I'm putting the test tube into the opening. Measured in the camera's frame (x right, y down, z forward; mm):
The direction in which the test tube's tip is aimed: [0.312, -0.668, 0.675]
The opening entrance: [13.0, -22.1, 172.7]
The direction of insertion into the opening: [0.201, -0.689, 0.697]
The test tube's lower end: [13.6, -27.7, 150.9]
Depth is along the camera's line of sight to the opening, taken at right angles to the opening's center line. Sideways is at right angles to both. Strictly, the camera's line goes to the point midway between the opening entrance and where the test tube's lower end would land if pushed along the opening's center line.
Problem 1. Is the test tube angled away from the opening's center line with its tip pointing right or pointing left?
right
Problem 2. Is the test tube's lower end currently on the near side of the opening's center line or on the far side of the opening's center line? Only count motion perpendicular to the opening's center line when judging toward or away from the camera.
near side
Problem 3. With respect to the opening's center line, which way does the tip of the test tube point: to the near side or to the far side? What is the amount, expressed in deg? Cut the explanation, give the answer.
1 deg to the near side
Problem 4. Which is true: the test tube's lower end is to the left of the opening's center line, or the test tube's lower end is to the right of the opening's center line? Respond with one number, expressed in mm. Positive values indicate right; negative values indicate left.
0.2
